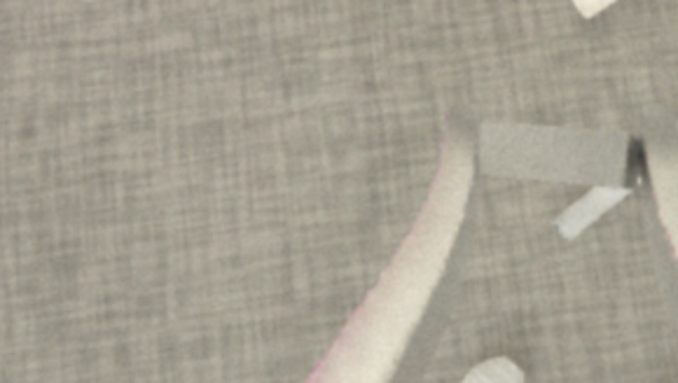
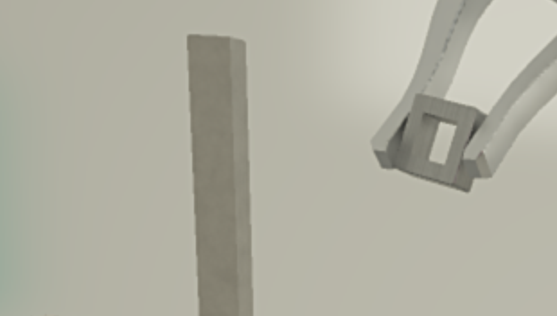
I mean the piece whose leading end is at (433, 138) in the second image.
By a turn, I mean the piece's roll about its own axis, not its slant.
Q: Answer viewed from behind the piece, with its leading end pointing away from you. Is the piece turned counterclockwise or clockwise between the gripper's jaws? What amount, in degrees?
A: Counterclockwise, 9°
